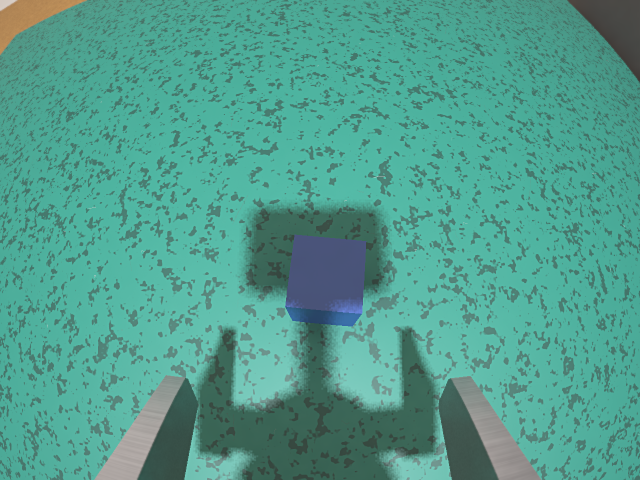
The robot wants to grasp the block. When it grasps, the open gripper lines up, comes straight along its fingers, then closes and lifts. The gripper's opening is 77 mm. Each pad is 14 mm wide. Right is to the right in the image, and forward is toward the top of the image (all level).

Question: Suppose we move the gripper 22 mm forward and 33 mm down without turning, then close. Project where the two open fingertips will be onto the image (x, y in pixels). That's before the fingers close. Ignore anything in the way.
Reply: [223, 334] and [411, 334]

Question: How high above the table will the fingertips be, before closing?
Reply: 28 mm

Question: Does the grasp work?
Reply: No
